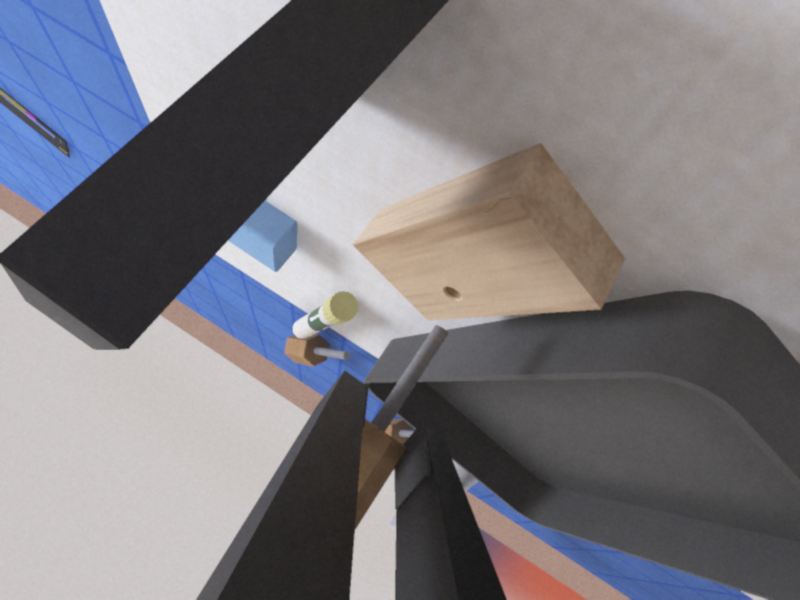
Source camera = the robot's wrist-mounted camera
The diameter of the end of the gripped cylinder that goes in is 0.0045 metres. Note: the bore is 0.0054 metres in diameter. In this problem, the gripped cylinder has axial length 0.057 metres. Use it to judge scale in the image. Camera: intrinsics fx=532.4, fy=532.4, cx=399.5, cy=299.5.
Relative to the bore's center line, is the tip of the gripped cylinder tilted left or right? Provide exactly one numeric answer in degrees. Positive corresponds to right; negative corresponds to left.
1
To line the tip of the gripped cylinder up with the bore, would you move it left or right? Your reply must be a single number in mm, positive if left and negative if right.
2.9
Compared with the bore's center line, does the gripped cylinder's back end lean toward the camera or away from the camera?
Away
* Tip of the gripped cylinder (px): (442, 329)
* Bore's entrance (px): (452, 294)
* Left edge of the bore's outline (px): (444, 289)
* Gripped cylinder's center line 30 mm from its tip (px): (382, 419)
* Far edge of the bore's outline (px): (450, 297)
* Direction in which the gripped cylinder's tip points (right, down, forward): [0.55, -0.81, 0.21]
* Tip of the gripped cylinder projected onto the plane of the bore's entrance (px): (460, 299)
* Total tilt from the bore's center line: 12 deg
